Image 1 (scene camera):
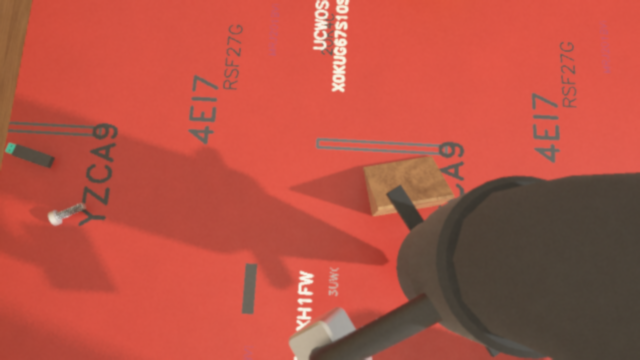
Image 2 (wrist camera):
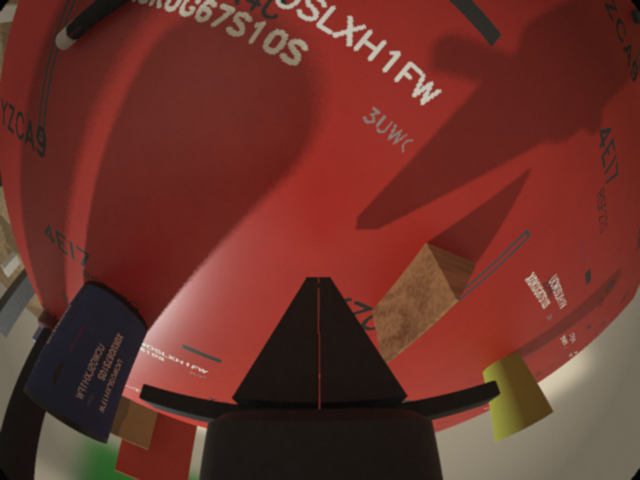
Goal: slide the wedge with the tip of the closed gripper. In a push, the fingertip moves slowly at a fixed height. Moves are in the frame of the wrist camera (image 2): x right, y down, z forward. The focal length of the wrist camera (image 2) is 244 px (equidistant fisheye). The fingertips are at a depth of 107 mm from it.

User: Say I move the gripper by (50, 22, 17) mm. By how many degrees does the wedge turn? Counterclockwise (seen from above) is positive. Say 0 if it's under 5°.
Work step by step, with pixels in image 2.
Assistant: The push goes from (318, 280) to (409, 313).
In image 2, it goes mostly right.
The center of mass is at (422, 303).
The push's line passes below the center of mass.
Pushing right, below the center of mass, turns it counterclockwise.
Answer: 24
